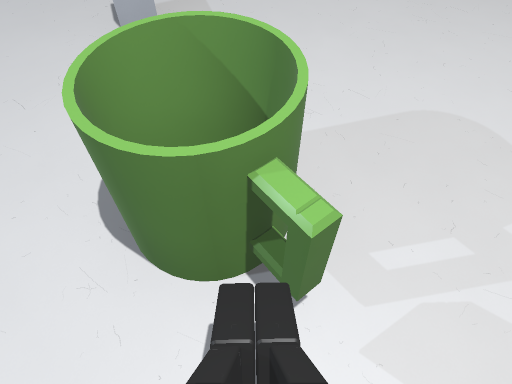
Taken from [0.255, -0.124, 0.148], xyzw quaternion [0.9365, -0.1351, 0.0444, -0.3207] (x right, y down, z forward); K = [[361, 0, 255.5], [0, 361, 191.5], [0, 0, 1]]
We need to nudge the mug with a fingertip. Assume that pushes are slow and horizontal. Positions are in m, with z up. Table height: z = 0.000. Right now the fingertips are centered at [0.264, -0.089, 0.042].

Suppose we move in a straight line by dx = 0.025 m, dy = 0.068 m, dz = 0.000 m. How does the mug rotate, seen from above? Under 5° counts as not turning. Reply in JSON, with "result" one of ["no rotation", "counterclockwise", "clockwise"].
{"result": "counterclockwise"}

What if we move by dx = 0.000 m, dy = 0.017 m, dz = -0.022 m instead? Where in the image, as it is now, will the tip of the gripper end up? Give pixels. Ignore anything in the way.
[243, 294]

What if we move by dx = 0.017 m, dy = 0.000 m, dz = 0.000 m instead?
[307, 302]

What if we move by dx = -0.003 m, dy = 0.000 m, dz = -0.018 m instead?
[247, 338]

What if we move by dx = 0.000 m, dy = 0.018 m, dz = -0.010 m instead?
[240, 278]

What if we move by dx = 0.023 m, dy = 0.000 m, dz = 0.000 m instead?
[326, 296]
